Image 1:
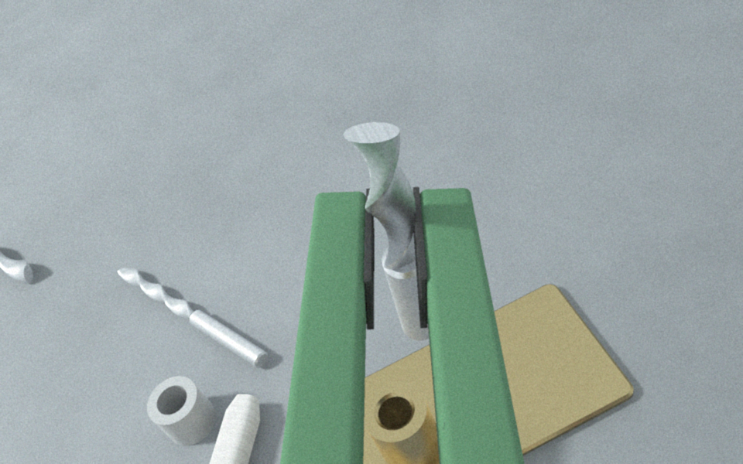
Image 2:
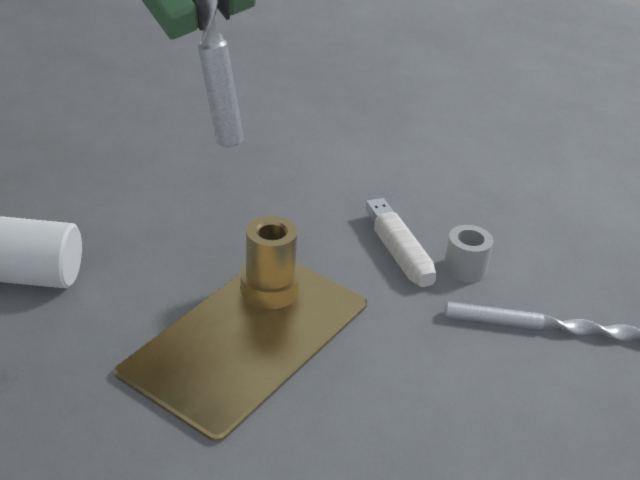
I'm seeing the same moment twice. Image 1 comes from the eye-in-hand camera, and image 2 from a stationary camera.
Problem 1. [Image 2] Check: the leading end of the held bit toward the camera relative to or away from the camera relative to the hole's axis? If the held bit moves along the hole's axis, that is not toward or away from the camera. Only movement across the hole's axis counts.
toward
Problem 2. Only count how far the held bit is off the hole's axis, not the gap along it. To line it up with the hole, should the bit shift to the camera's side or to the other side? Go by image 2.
the other side
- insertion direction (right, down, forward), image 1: [0.26, 0.62, 0.74]
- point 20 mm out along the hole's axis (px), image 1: (376, 375)
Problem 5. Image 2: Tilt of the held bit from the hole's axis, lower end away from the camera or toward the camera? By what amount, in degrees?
toward, 6°
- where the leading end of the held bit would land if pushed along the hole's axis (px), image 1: (452, 404)
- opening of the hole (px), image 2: (271, 230)
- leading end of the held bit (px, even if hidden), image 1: (421, 324)
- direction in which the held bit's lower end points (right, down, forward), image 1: [0.15, 0.50, 0.85]
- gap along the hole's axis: 40.5 mm
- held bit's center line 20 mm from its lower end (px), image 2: (219, 83)
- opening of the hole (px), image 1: (394, 410)
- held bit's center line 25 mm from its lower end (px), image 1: (408, 276)
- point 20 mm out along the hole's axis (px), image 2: (273, 183)
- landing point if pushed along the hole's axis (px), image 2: (230, 242)
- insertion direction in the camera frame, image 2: [-0.06, 0.80, 0.60]
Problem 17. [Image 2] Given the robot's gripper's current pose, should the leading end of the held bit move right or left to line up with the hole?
right
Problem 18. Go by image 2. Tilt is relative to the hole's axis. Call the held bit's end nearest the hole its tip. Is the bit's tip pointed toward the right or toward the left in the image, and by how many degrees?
Toward the right, 10°
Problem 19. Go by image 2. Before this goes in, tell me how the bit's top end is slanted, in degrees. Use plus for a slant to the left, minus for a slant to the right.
+10°
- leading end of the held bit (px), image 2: (230, 142)
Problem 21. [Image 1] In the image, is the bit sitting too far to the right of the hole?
Yes
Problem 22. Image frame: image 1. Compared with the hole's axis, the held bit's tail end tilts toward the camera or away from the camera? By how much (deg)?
toward, 11°
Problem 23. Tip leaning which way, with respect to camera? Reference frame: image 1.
Away from the camera.
